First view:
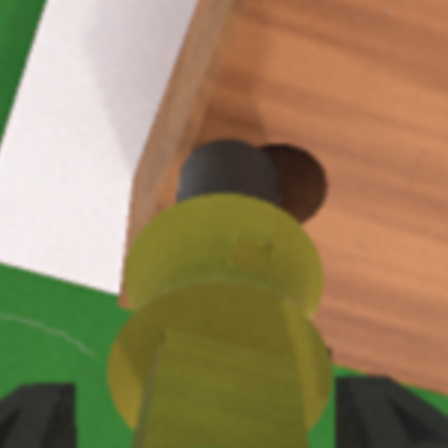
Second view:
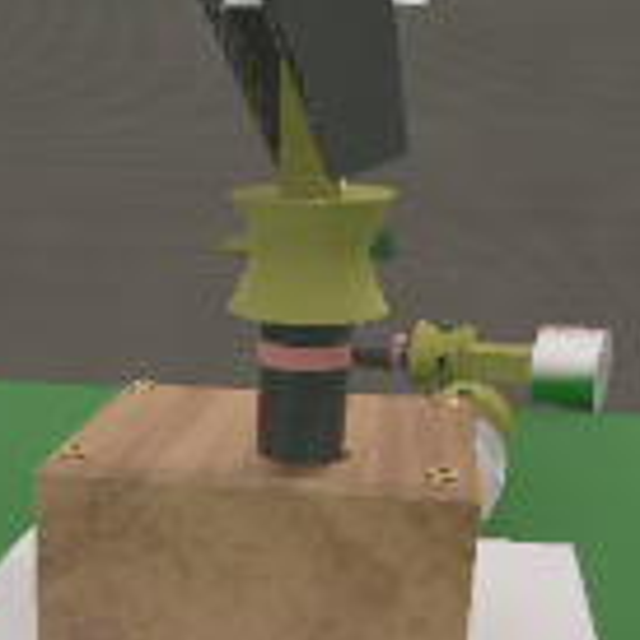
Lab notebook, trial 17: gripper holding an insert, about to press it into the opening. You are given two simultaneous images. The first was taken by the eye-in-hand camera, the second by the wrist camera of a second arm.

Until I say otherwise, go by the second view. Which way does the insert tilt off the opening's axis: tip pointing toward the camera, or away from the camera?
away
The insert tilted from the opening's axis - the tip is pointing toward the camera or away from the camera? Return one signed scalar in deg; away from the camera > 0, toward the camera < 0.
2
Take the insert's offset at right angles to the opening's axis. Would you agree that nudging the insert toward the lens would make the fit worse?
Yes
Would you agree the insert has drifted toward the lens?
Yes
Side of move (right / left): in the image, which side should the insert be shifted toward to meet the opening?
Right
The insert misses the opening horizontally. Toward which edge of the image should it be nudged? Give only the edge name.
right
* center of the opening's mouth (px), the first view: (277,187)
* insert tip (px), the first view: (228,180)
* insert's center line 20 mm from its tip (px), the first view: (224,269)
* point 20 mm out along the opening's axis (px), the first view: (286,275)
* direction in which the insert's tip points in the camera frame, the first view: [0.01, -0.36, 0.93]
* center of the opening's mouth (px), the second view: (305,453)
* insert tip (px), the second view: (299,452)
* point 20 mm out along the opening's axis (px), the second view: (311,328)
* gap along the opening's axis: 2 mm
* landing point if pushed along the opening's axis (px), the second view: (298,466)
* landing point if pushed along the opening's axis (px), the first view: (227,171)
